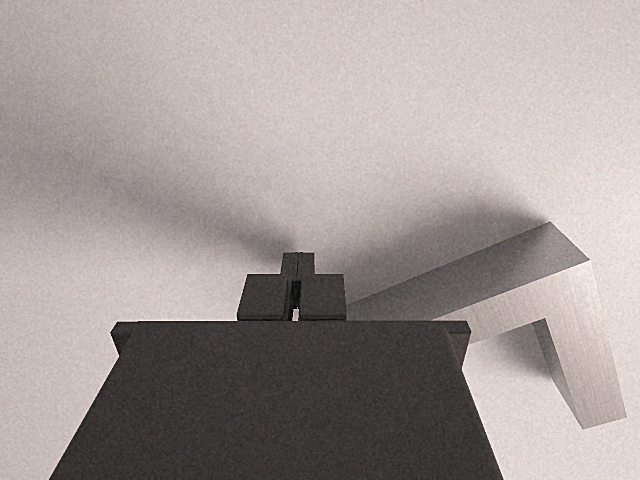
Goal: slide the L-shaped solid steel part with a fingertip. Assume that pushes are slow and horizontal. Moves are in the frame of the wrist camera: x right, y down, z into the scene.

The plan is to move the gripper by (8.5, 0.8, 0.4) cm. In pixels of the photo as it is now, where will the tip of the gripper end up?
(490, 282)

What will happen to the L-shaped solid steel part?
It slides along with almost no turn.
